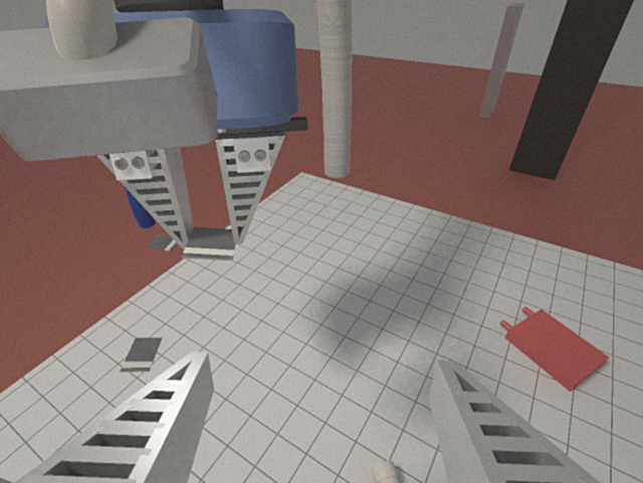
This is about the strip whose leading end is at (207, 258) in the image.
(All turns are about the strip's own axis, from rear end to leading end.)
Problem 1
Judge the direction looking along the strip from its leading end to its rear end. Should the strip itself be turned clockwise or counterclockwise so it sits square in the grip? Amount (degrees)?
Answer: counterclockwise, 9.5°
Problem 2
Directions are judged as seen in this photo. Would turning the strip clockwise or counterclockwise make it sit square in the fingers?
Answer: counterclockwise
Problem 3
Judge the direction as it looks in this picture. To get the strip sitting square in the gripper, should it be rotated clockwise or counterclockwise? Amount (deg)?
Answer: counterclockwise, 9.5°
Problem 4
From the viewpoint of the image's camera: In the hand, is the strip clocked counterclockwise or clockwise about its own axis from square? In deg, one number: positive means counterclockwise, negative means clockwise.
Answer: -9.5
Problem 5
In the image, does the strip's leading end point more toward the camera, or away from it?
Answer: toward
